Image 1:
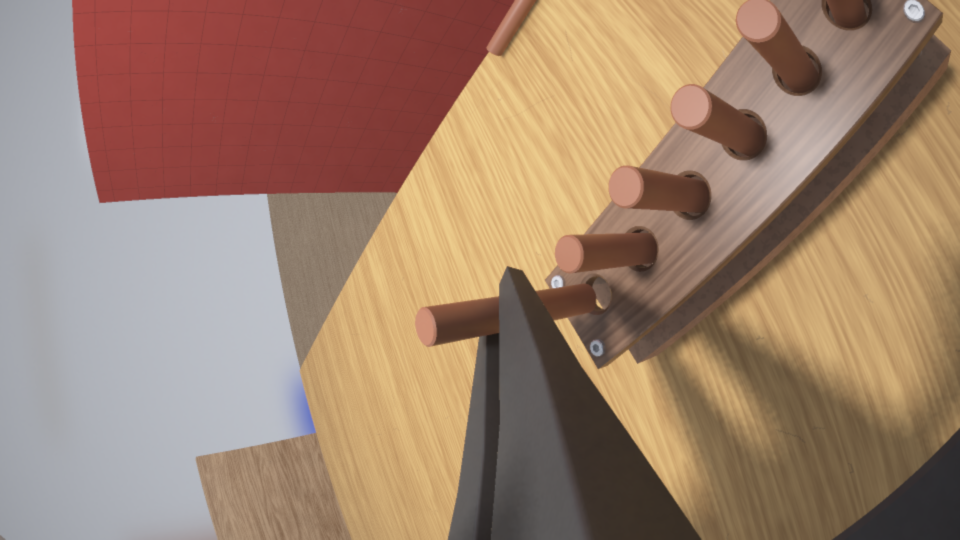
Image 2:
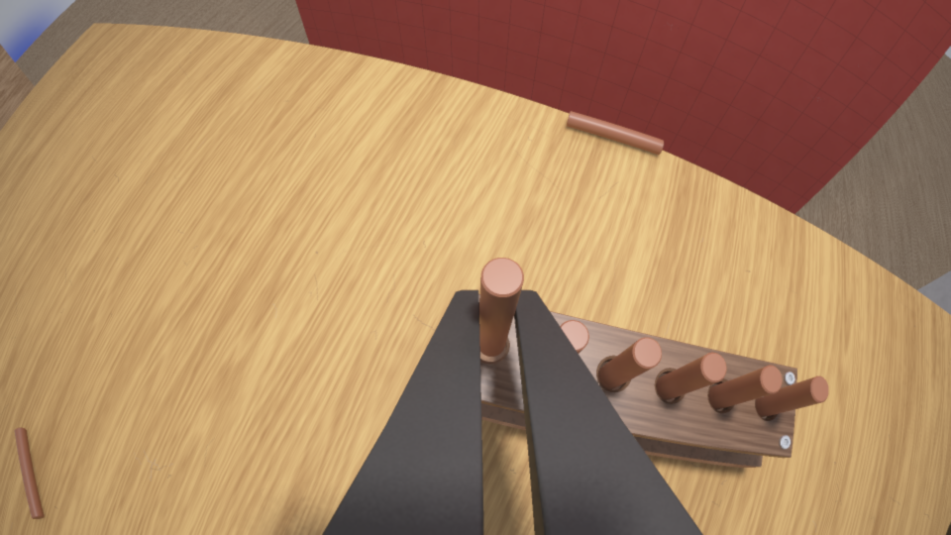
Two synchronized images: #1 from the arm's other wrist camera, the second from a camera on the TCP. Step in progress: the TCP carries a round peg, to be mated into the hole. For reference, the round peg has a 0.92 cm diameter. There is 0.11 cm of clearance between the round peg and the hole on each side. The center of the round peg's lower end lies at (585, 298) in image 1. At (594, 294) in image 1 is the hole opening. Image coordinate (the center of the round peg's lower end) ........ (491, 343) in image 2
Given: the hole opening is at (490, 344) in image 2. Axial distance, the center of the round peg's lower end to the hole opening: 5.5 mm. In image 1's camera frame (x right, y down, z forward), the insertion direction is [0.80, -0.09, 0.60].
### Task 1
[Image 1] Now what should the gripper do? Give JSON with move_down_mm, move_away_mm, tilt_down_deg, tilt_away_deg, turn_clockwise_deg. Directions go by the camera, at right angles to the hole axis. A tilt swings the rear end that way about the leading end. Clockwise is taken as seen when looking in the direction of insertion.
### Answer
{"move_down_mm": -0.7, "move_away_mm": 0.6, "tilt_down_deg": 0, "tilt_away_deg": 0, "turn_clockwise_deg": 0}
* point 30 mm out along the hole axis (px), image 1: (526, 306)
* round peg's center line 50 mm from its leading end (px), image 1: (450, 322)
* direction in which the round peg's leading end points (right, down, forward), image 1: [0.80, -0.09, 0.60]
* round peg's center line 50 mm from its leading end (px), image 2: (500, 288)
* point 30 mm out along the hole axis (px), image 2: (495, 318)
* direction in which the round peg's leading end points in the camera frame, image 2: [0.00, 0.40, 0.92]
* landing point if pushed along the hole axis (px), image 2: (490, 347)
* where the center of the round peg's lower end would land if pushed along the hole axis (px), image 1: (596, 296)
